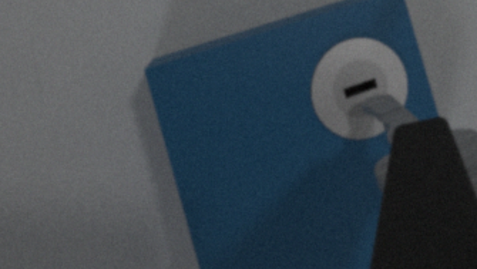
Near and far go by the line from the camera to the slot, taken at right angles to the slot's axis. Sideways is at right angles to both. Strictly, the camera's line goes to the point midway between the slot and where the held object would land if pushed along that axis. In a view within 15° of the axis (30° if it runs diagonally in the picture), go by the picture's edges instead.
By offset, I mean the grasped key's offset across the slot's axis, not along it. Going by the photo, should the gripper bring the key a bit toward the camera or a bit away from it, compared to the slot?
A bit toward the camera, 1.7 mm.
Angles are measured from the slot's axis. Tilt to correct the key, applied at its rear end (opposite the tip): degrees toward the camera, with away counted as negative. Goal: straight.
8°
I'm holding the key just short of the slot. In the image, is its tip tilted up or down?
Up
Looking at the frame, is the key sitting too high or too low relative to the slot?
Too low
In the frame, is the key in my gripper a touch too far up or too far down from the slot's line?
down
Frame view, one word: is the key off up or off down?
down
